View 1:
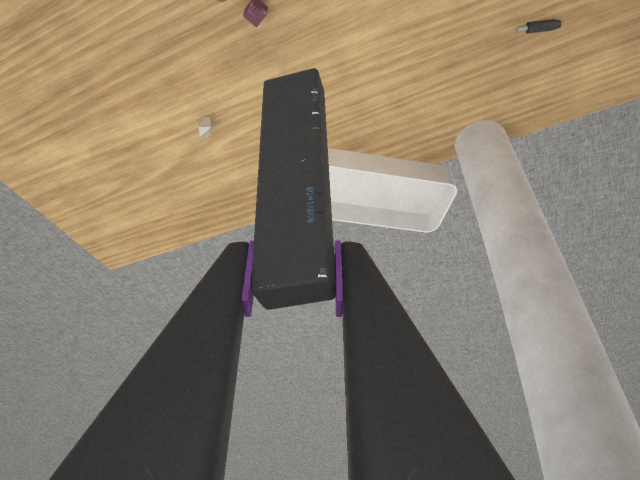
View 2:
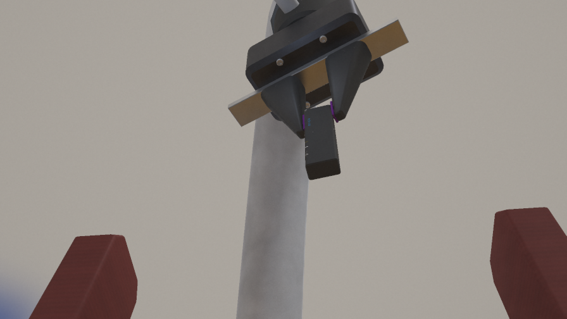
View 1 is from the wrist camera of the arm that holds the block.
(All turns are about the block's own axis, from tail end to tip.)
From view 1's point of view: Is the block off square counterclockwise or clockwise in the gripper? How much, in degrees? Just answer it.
15 degrees counterclockwise
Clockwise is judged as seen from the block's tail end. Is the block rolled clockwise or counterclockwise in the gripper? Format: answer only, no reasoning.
Counterclockwise
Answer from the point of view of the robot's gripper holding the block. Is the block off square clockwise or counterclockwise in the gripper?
Counterclockwise
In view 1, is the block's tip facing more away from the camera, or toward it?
Away
